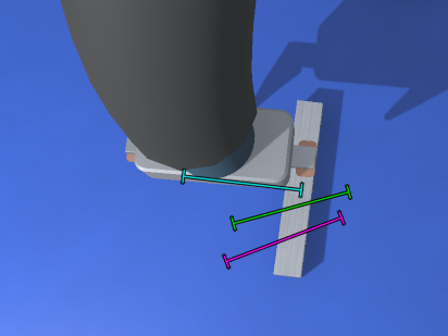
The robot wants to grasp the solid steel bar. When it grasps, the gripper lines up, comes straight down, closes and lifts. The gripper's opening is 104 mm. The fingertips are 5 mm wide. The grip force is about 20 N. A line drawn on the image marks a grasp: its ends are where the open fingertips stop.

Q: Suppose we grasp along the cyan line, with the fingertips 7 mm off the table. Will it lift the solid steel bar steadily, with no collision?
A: No
